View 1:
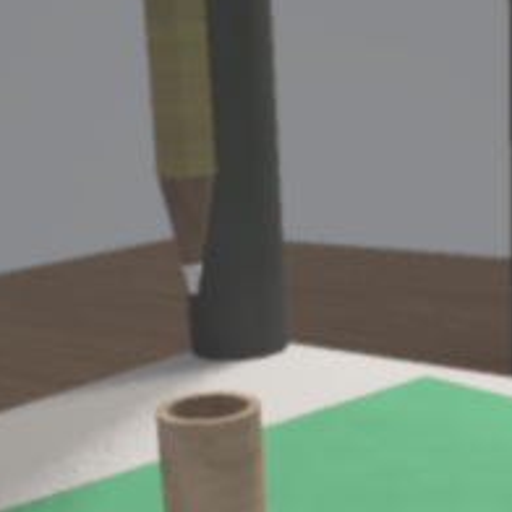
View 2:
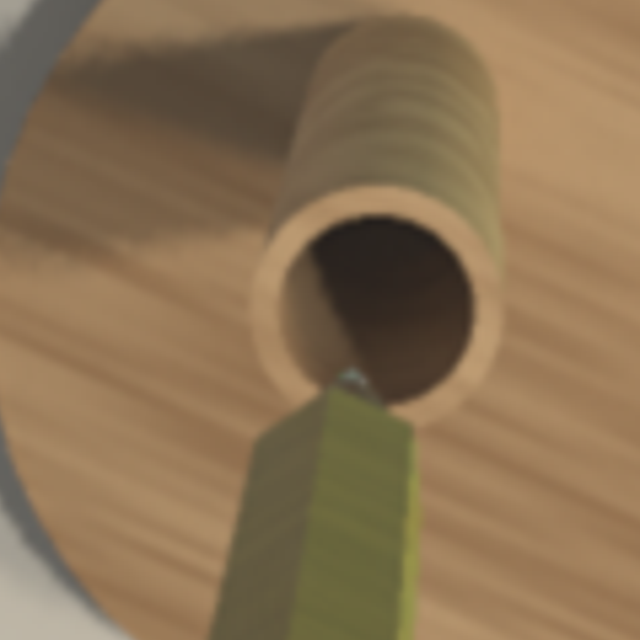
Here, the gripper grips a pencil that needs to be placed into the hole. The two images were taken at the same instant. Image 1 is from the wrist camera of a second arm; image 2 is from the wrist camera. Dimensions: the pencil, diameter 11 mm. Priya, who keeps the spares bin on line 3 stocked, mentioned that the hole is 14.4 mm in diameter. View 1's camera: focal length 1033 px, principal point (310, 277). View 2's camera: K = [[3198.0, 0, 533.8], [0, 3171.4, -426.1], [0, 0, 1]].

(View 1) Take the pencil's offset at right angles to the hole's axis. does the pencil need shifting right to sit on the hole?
yes
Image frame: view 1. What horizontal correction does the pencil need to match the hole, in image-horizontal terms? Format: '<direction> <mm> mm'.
right 1.2 mm
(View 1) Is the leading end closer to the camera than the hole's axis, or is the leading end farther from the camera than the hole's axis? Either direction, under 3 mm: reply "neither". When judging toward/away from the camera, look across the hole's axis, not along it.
neither
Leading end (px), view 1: (193, 293)
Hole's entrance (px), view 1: (208, 406)
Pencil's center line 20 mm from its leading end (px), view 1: (185, 176)
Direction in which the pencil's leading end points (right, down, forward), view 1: [0.05, 0.98, 0.19]
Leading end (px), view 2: (352, 379)
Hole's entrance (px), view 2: (376, 310)
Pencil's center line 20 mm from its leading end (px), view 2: (338, 473)
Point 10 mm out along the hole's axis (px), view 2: (372, 348)
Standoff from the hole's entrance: 20.6 mm
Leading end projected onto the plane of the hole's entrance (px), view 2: (364, 300)
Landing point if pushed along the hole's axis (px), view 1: (201, 407)
